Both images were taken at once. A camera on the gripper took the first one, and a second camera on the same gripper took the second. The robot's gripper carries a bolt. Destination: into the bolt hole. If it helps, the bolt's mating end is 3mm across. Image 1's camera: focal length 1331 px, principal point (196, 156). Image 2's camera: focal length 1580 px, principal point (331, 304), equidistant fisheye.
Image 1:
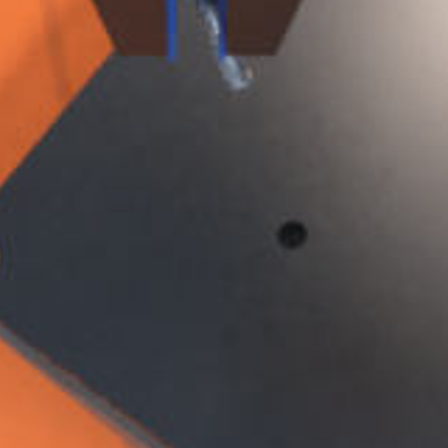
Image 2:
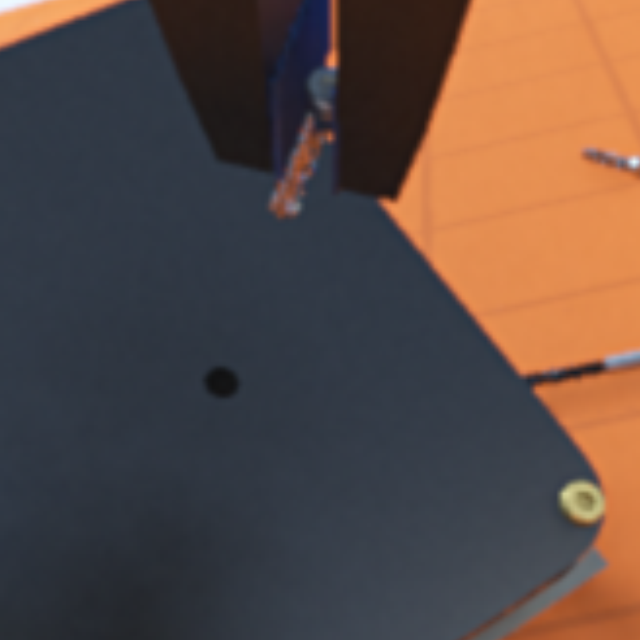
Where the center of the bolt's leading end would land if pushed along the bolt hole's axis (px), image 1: (283, 217)

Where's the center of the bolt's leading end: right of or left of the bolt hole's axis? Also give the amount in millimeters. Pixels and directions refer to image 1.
0.5 mm left
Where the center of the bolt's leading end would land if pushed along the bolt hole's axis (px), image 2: (223, 404)
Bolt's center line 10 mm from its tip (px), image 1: (219, 28)
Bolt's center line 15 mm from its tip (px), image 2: (315, 128)
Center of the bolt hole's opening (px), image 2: (221, 382)
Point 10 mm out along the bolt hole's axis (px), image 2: (233, 341)

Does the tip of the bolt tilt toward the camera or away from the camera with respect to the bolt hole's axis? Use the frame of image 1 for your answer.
Toward

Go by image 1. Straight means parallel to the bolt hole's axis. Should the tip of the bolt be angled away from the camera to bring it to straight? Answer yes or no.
yes
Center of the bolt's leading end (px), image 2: (283, 205)
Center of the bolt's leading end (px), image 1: (238, 79)
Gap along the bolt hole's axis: 41.9 mm

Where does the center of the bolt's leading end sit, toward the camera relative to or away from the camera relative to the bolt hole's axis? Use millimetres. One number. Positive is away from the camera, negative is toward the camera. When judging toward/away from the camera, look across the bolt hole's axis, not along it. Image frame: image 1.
3.1

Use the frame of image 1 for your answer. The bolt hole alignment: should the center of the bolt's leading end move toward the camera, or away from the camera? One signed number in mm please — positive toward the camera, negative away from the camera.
3.1
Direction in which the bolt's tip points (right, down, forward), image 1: [0.24, 0.52, 0.82]
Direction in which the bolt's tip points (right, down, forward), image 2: [-0.22, 0.42, 0.88]
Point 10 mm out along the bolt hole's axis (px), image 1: (283, 207)
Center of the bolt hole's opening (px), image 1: (292, 234)

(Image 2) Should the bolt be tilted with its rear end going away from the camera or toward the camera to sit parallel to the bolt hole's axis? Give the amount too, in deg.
6 degrees away
